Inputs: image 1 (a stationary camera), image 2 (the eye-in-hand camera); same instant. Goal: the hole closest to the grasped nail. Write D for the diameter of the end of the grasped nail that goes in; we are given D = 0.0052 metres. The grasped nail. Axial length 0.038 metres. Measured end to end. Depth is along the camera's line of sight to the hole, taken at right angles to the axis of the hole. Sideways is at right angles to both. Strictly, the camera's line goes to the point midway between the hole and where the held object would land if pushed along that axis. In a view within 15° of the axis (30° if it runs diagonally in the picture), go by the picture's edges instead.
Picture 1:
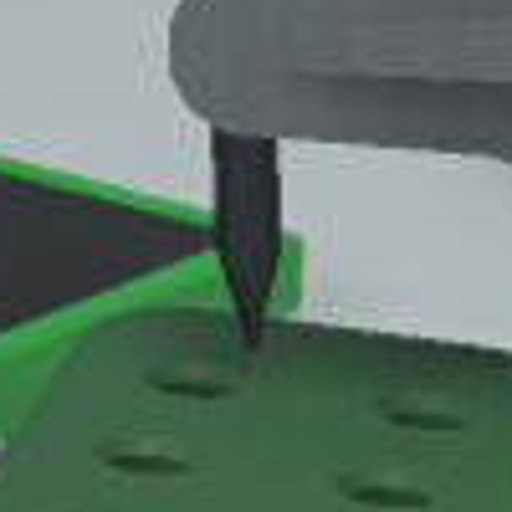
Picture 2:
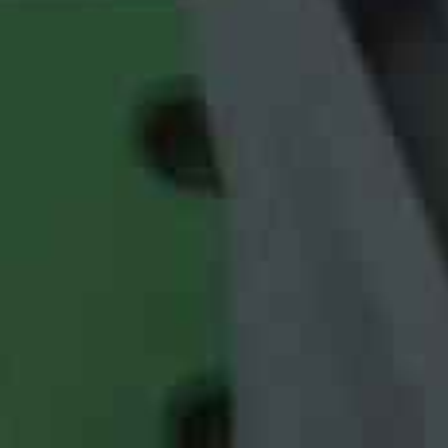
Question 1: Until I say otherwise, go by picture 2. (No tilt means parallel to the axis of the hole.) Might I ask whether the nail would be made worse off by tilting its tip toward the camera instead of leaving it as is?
Yes
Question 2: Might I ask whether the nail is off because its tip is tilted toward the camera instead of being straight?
Yes
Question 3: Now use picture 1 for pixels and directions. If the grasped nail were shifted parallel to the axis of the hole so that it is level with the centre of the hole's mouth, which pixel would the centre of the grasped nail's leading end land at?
x=249, y=384
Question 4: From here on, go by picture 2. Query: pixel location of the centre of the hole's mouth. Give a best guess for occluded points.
x=196, y=138
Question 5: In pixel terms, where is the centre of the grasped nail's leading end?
x=220, y=190
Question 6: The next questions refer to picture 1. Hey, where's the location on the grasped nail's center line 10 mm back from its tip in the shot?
x=247, y=219
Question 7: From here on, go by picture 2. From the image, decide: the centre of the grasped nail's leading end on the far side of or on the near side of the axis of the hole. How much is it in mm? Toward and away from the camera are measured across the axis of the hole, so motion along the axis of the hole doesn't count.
3.3 mm to the near side
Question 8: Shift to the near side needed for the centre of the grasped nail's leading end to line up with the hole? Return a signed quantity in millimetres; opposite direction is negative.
-3.3
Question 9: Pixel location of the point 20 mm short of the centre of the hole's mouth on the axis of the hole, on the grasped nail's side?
x=236, y=30
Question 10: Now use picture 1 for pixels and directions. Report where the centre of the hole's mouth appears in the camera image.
x=196, y=380
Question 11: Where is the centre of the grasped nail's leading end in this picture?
x=252, y=350
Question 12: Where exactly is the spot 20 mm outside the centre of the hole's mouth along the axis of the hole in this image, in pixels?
x=214, y=127
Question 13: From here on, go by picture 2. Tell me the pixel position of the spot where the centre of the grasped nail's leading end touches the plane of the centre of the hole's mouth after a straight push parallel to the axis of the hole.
x=214, y=202
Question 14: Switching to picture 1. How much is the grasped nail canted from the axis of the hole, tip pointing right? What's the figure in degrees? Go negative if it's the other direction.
6
